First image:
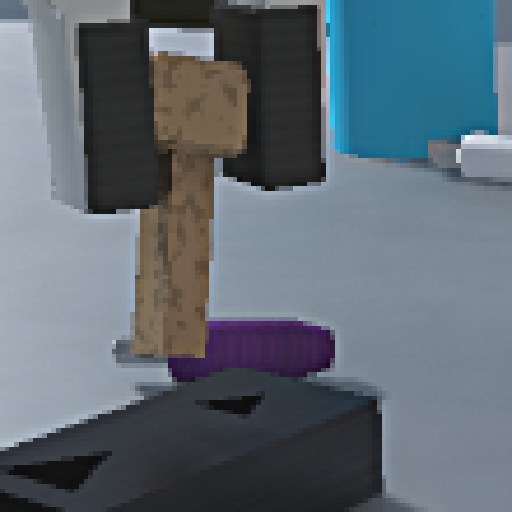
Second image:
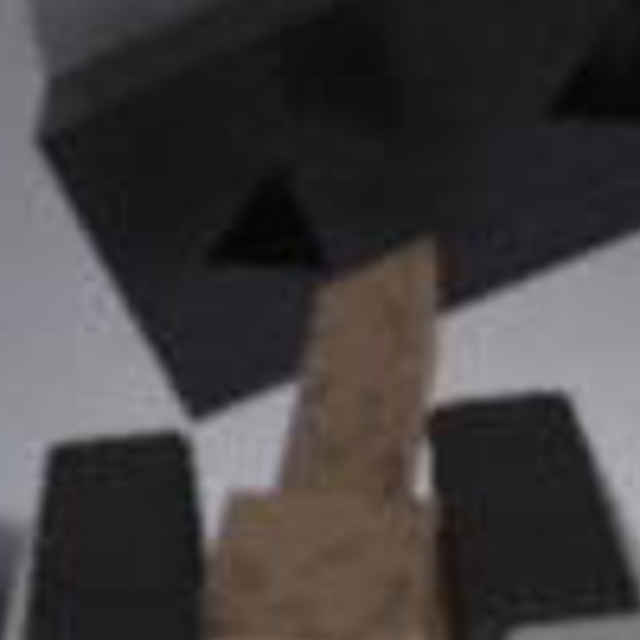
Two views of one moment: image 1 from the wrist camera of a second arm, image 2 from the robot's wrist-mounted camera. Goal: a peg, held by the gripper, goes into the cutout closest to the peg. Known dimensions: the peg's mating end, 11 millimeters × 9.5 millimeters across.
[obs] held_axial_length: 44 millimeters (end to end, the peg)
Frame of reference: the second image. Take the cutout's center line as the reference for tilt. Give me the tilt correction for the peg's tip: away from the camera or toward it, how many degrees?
Away from the camera, 12.6°
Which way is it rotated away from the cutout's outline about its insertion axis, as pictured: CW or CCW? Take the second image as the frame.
CW
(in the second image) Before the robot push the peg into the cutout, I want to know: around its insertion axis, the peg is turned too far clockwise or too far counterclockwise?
Too far clockwise
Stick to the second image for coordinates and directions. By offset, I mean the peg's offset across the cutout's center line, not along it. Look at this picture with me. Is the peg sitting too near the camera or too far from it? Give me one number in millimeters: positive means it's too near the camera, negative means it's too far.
-2.8 mm
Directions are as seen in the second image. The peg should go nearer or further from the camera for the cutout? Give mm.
Nearer, 2.8 mm.
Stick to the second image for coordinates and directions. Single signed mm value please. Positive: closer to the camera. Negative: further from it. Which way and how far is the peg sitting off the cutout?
-2.8
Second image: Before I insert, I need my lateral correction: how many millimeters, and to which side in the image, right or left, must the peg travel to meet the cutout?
9.7 mm, left
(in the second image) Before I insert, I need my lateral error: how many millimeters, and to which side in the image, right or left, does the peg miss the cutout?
9.7 mm, right
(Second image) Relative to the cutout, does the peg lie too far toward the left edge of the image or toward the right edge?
It lies too far toward the right edge.
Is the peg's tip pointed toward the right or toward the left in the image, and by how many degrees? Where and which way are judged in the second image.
Toward the right, 13.7°
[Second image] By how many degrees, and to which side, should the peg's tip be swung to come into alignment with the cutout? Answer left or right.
13.7 degrees, left
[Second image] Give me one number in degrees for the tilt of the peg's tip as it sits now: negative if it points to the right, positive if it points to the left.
-13.7°
